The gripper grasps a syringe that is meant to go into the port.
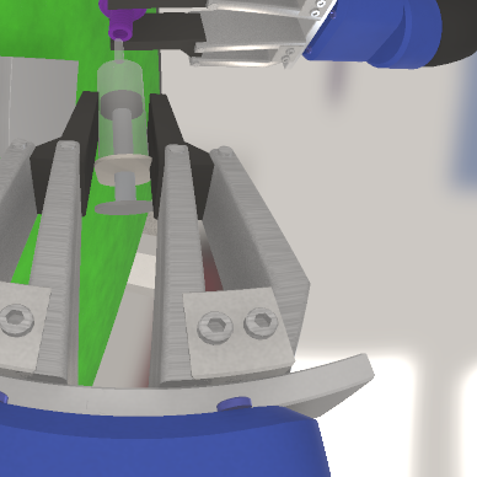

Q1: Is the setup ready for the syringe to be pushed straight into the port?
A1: Not yet. Tilt the syringe's back end 6° to the left, pivoting on its tip. Shift the syringe 1.4 mm away from the viewer. Then guide it straight in.
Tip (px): (118, 41)
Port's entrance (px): (120, 34)
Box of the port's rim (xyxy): [112, 29, 127, 38]
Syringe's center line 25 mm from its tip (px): (120, 83)
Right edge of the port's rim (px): (127, 34)
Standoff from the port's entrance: 5.9 mm
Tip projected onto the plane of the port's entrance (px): (119, 32)
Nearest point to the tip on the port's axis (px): (119, 43)
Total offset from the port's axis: 1.5 mm
